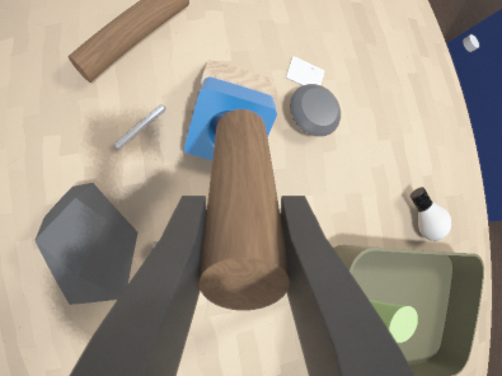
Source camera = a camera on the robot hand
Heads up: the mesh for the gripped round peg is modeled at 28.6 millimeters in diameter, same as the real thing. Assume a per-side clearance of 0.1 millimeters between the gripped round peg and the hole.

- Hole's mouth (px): (229, 132)
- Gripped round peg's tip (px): (241, 132)
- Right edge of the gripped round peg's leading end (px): (266, 133)
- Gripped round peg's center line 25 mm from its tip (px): (241, 154)
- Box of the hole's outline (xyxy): [208, 112, 251, 150]
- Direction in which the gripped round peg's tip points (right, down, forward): [0.01, -0.61, 0.79]
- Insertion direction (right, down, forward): [0.03, -0.61, 0.79]
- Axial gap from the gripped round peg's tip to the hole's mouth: 27.6 mm
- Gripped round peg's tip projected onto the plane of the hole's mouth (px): (241, 113)
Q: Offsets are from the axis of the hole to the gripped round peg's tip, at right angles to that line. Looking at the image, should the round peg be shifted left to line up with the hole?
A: Yes
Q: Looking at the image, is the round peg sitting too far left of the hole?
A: No
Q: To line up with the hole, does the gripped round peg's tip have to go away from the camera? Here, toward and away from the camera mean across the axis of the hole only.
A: Yes
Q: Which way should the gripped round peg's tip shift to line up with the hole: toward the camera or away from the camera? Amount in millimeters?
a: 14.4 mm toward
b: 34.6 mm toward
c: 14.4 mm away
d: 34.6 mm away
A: c
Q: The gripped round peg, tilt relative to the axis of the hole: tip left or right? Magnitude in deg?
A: 1° left
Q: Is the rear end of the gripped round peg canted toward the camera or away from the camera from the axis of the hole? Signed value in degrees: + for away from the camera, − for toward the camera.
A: 0
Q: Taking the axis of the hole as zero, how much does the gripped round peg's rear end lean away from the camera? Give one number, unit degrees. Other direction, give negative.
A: 0
